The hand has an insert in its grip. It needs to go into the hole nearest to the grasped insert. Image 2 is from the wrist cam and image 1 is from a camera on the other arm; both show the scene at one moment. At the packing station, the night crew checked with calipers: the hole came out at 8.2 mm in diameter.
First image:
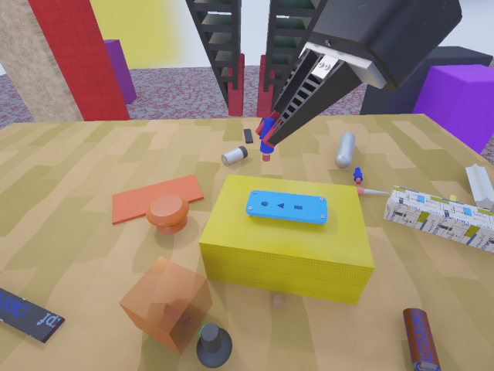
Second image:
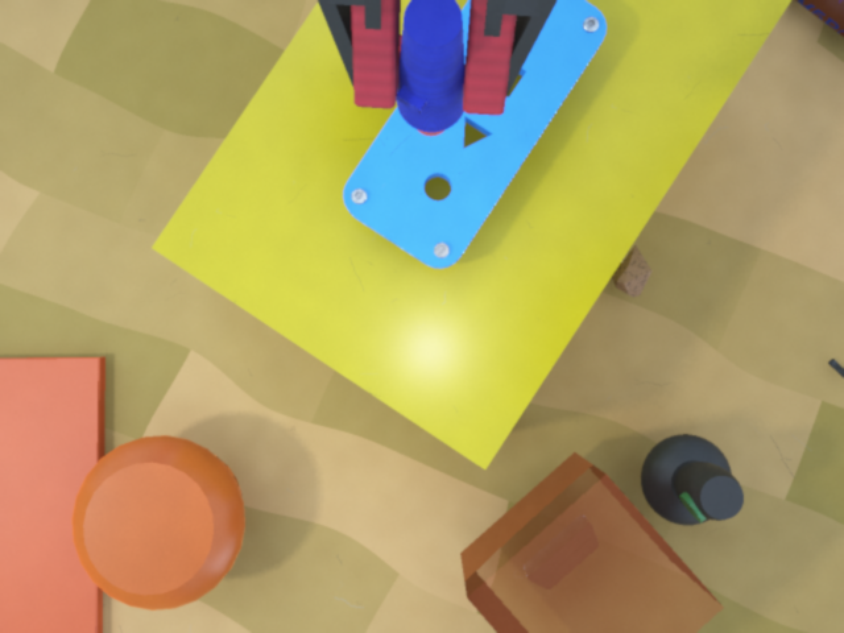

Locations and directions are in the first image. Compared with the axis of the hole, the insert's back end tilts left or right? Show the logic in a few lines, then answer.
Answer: Tip at (266, 159)
30 mm back along its center line: (268, 132)
If it were straight, that would be at (266, 132)
The difference has a component of 1.5 px right
At about 1.06 px/mm, that's 1.5 / 1.06 = 1.4 mm
Its back end leans asin(1.4 / 30) = 3° that way, so its tip points left
So: right
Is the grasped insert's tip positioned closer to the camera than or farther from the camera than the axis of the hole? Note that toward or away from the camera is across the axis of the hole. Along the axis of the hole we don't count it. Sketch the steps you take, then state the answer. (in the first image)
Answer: The first image: tip at (266, 159), hole at (264, 203)
The second image: tip at (431, 118), hole at (437, 186)
Let g be the gap along the axis, d the offset away from the first image's camera, and s the offset to the right in the first image
s ≈ 0.5 mm
In the first image it looks 44.9 mm out along the axis: 0.73 g + 0.68 d = 44.9
In the second image it looks -2.1 mm across the axis (right is positive): -0.92 d + 0.4 s = -2.1
Solving: g = 59.2 mm, d = 2.5 mm
So: farther
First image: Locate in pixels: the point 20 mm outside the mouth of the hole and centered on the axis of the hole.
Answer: (265, 190)
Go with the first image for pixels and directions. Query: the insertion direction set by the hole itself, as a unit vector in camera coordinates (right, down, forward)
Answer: [0.03, 0.78, 0.62]
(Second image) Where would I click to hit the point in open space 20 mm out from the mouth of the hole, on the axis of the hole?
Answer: (438, 170)
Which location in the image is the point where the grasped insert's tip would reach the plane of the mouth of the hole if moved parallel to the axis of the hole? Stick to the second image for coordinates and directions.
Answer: (431, 181)
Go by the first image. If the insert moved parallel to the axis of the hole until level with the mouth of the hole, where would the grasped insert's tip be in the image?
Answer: (265, 202)
